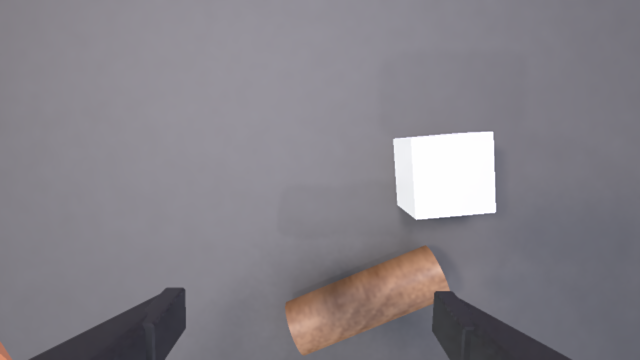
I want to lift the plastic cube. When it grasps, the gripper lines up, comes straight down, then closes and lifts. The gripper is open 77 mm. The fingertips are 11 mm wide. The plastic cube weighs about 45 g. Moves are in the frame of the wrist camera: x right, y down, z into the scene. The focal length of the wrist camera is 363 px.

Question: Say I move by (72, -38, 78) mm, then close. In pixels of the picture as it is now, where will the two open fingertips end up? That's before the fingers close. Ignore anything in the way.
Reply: (377, 183) and (521, 186)

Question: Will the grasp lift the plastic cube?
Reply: Yes.
